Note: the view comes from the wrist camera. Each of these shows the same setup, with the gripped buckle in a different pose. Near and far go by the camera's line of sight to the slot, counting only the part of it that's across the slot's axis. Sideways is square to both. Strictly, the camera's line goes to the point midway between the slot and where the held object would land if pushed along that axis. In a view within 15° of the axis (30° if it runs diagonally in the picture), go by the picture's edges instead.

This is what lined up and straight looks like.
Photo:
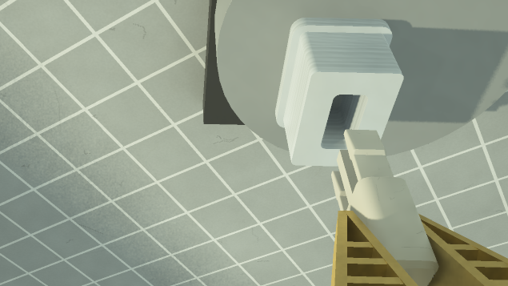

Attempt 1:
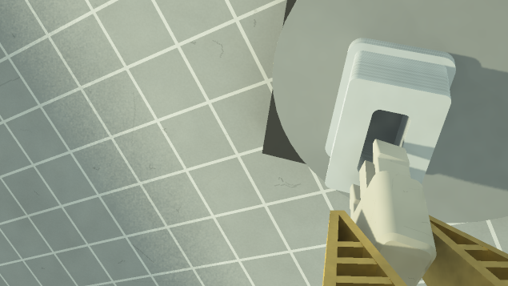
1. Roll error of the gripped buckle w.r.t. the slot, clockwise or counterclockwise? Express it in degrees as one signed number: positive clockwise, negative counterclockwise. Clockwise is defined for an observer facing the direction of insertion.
9.3
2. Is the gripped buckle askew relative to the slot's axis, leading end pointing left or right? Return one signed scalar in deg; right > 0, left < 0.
-5.4
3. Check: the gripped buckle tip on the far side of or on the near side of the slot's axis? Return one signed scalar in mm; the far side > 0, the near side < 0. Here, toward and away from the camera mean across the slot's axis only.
6.1
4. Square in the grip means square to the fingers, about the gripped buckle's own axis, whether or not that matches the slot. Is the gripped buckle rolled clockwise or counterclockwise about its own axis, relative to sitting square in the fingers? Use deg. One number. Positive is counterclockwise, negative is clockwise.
-11.5
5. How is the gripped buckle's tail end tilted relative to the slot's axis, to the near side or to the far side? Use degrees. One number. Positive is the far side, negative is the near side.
0.0
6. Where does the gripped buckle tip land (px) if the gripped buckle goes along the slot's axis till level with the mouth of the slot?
(377, 166)

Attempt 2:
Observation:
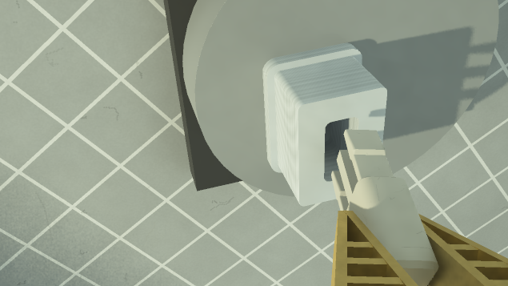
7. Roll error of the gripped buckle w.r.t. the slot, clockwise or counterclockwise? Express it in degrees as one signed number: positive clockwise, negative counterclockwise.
8.1
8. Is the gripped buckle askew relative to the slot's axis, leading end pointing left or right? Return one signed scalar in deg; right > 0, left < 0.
14.6
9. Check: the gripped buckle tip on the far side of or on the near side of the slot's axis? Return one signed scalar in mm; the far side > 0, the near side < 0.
-1.4
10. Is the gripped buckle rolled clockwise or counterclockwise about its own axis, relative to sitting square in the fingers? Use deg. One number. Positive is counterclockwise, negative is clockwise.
0.0
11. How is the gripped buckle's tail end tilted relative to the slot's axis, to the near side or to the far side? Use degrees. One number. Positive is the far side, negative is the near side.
1.1
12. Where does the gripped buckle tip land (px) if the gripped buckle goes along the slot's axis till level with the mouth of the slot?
(344, 142)
